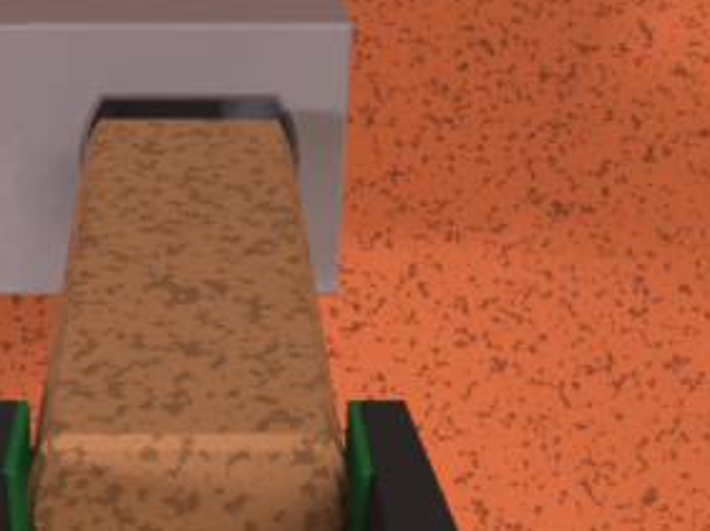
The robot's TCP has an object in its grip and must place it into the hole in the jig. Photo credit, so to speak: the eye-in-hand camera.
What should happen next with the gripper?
It's lined up and straight, so push it straight in.

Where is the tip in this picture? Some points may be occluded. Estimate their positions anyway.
[188, 176]

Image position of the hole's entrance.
[189, 160]

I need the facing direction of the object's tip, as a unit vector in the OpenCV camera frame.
[0.00, -0.53, 0.85]

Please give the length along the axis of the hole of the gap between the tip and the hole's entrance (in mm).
7.8

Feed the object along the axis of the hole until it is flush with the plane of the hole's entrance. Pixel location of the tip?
[188, 159]
